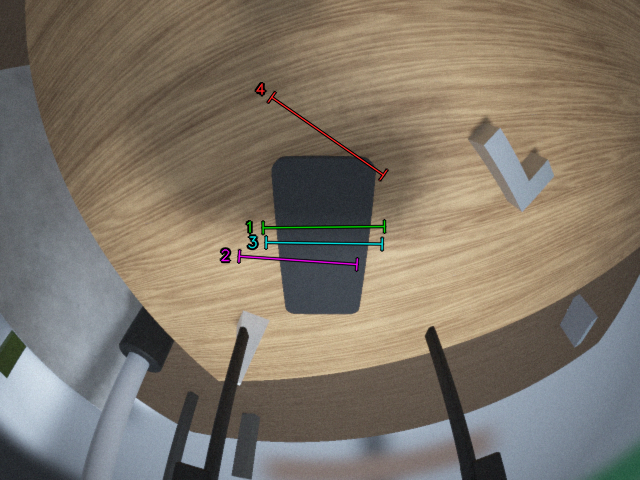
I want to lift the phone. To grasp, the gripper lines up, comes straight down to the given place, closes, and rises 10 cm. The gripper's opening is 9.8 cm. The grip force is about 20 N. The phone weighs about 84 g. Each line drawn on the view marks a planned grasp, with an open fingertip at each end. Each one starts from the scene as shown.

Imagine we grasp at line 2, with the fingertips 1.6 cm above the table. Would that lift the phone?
No

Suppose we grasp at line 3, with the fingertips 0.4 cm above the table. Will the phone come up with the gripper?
Yes.

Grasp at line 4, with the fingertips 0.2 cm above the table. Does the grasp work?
No.
